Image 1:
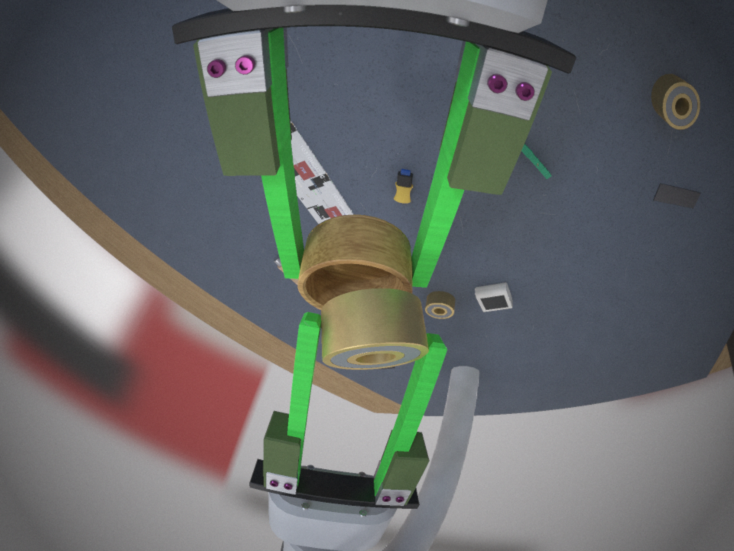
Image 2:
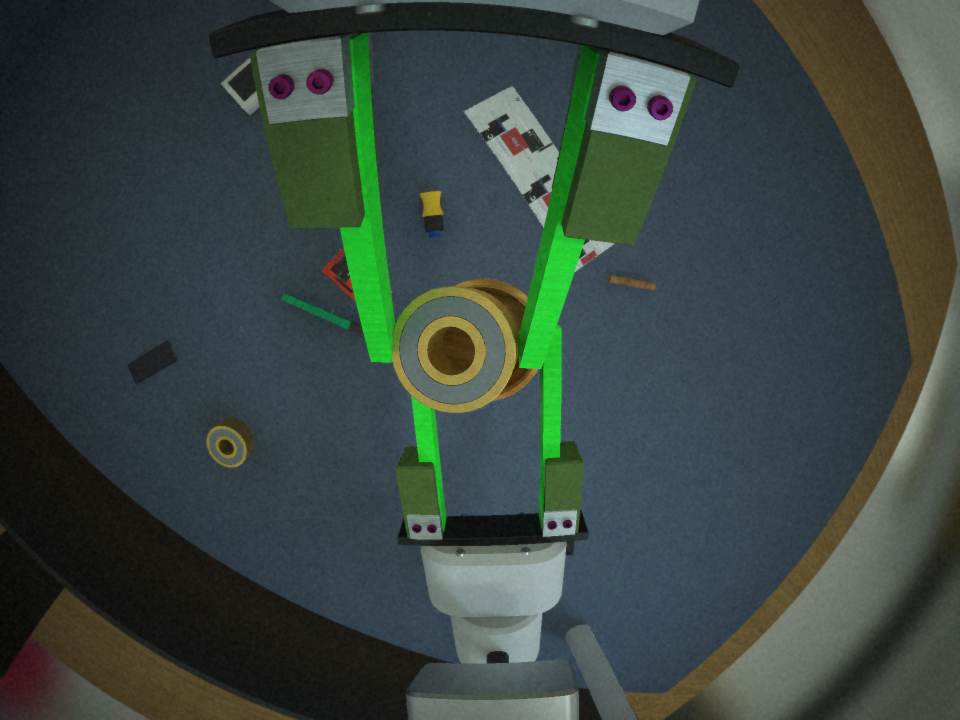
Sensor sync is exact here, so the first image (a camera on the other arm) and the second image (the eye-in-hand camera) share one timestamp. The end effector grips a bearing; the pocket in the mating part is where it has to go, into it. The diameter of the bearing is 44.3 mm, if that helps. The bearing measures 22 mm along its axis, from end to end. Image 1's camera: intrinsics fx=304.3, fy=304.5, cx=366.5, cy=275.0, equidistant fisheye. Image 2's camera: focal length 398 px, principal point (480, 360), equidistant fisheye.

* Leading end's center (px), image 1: (371, 311)
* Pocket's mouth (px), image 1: (354, 293)
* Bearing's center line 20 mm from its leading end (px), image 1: (375, 355)
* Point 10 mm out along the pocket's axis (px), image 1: (353, 314)
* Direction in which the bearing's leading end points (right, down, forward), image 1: [-0.08, -0.87, 0.48]
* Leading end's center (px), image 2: (463, 343)
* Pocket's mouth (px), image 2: (483, 341)
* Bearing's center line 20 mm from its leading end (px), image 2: (451, 350)
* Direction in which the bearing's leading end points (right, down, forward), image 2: [0.15, -0.16, 0.98]
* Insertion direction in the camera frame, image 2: [0.02, -0.21, 0.98]
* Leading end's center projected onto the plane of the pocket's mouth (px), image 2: (464, 340)
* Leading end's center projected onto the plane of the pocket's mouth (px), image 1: (372, 296)
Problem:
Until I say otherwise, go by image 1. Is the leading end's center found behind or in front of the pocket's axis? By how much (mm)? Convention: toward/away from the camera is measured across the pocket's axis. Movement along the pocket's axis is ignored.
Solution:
Behind, 1.1 mm
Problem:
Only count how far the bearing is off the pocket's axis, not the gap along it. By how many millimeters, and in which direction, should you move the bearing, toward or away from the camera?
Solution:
1.1 mm toward the camera
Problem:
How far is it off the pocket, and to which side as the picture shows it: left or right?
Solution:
7.9 mm to the right
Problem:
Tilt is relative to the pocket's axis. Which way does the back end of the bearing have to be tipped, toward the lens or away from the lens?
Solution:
Toward the lens
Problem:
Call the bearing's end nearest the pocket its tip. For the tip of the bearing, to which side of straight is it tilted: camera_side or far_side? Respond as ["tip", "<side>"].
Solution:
["tip", "camera_side"]
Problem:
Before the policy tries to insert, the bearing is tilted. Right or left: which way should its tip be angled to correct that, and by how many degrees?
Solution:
Right, 7.5 degrees
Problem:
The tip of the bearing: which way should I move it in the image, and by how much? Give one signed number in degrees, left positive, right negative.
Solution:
-7.5°
